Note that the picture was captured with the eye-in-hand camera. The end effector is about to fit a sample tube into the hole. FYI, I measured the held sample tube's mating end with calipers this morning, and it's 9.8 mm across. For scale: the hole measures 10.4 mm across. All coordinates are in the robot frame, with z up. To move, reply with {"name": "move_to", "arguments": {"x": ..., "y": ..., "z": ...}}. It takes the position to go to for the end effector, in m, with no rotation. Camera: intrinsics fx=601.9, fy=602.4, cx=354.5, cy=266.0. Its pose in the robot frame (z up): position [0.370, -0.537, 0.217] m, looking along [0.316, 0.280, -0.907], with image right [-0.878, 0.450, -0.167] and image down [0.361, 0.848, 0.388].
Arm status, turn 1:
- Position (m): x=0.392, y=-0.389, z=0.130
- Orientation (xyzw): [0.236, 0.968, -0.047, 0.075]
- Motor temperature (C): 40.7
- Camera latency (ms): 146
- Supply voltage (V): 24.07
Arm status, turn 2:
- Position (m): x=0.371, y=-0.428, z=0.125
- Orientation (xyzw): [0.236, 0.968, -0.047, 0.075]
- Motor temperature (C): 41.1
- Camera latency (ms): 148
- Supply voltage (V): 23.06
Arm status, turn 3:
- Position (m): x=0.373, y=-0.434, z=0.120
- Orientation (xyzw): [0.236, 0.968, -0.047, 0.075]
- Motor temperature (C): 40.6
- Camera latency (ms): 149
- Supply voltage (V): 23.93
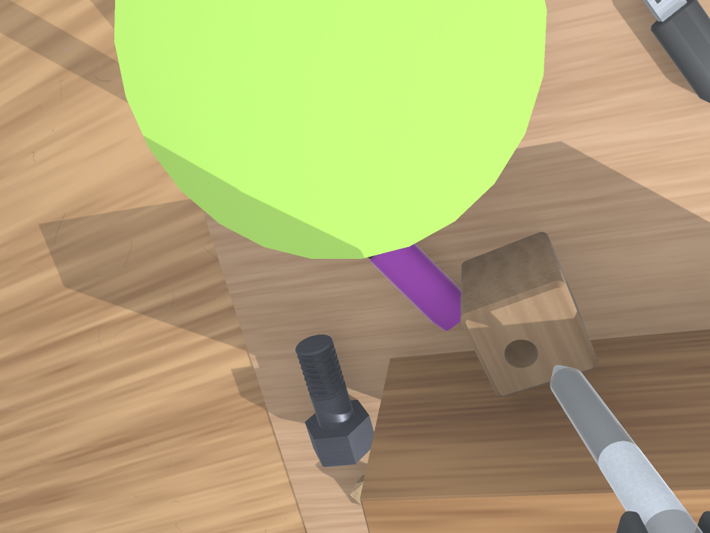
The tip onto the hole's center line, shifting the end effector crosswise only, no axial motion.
{"name": "move_to", "arguments": {"x": 0.382, "y": -0.436, "z": 0.120}}
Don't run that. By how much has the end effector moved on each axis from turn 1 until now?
x=-0.019, y=-0.045, z=-0.010
